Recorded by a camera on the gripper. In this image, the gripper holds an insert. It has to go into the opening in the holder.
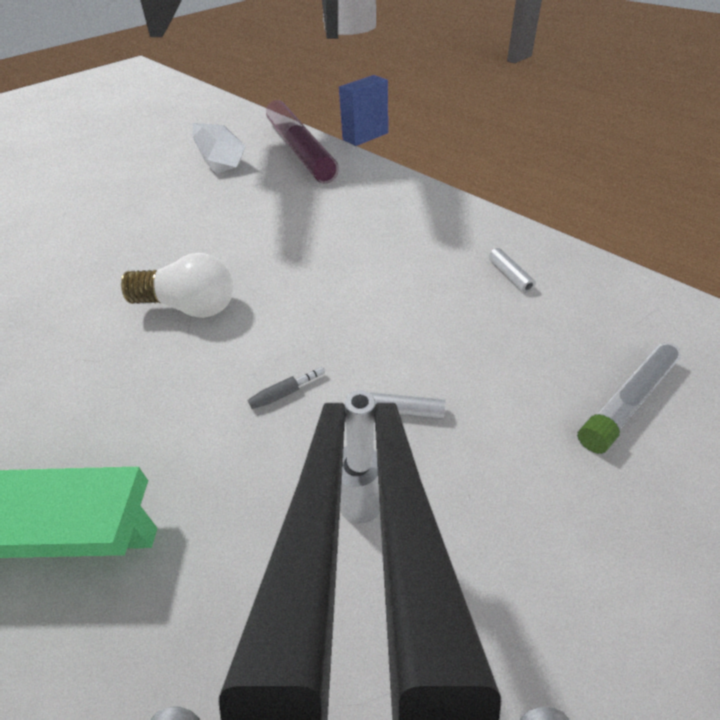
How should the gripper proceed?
Swing the insert's back end 2 deg left and 3 deg away from the camera, pivoting on its leading end. Move the insert 1.2 mm left and 2.0 mm away from the camera. Then slide it straight in.
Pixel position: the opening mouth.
(356, 464)
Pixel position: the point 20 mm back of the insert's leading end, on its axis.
(360, 424)
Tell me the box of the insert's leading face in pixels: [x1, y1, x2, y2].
[347, 448, 372, 471]
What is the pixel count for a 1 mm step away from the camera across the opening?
2.7
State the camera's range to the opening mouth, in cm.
16.6 cm
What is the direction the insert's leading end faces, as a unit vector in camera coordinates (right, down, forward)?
[0.00, 0.65, 0.76]
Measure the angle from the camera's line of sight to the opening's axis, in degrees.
32
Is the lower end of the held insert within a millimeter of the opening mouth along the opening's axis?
no
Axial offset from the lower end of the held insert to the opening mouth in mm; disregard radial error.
5.7 mm
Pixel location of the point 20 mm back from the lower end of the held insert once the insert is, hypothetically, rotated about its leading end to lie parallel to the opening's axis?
(356, 422)
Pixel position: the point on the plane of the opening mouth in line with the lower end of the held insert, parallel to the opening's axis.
(360, 469)
